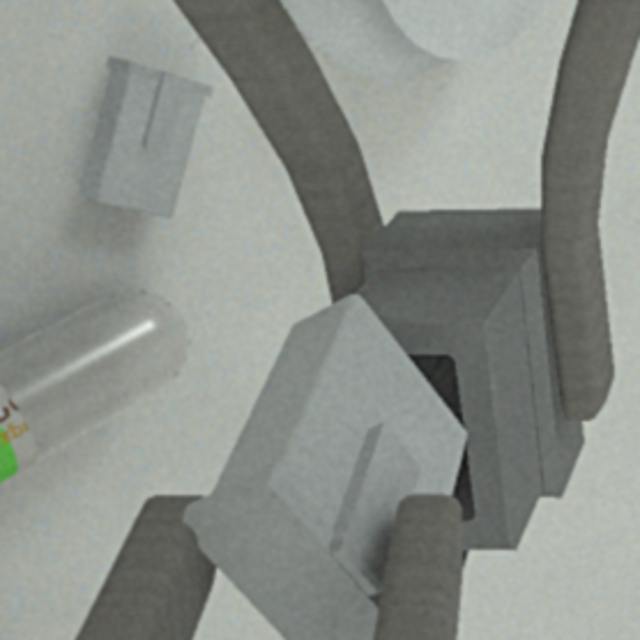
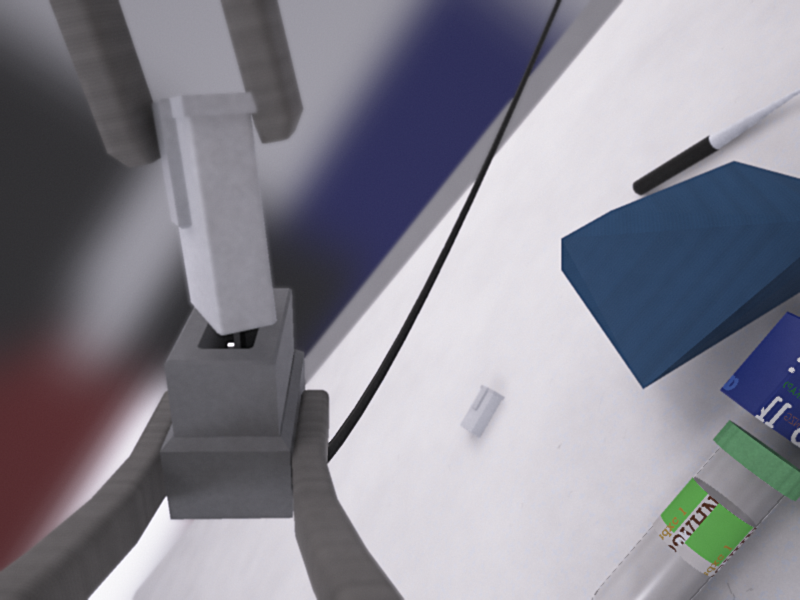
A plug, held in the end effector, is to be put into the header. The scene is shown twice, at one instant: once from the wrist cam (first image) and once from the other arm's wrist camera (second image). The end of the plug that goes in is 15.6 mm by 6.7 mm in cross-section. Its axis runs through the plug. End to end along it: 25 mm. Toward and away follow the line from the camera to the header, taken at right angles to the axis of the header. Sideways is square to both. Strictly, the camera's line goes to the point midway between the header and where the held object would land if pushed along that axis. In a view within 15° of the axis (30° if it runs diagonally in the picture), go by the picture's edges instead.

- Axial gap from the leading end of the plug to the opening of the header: 5.0 mm
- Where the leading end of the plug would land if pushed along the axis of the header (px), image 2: (234, 348)
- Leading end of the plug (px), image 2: (231, 312)
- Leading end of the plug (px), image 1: (381, 381)
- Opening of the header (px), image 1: (426, 439)

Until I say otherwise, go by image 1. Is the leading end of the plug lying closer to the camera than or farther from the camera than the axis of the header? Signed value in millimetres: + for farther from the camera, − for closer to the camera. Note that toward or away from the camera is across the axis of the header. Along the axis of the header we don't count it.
-5.5

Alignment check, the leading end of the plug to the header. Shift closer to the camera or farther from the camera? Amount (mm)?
5.5 mm farther
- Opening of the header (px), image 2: (235, 319)
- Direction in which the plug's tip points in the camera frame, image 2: [0.06, 0.95, 0.30]

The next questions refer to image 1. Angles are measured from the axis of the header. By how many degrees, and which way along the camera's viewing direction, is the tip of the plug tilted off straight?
4° toward the camera

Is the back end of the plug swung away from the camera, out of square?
Yes

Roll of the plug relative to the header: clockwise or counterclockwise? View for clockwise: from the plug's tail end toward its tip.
Counterclockwise

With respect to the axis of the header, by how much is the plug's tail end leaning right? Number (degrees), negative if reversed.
9

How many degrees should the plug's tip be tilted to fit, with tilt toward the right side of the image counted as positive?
9°
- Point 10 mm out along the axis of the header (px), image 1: (389, 498)
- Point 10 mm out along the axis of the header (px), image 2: (230, 250)
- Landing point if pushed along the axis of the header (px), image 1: (400, 355)

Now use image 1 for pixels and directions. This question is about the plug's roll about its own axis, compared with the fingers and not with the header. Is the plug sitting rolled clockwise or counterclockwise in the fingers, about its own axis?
Counterclockwise
